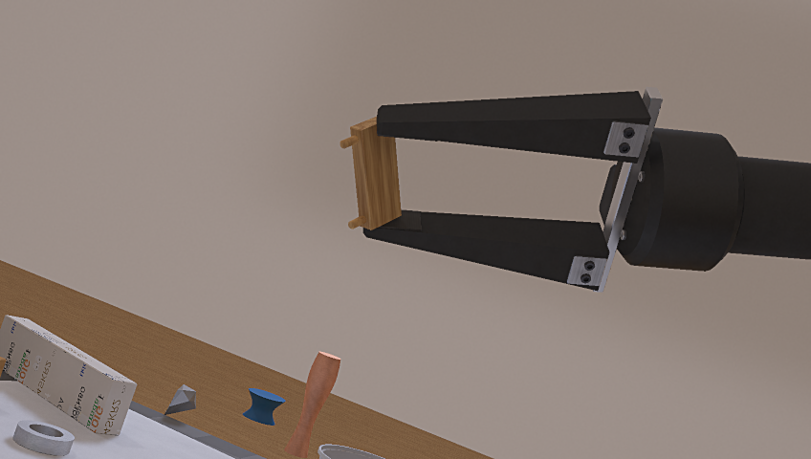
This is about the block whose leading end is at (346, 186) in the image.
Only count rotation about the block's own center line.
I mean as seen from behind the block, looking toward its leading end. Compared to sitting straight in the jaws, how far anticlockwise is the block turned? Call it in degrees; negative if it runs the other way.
-16
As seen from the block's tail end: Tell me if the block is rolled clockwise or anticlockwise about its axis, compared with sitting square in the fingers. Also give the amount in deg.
16° clockwise
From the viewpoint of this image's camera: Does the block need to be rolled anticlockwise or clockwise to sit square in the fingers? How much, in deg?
16° clockwise
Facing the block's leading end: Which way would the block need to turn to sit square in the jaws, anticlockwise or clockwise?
clockwise
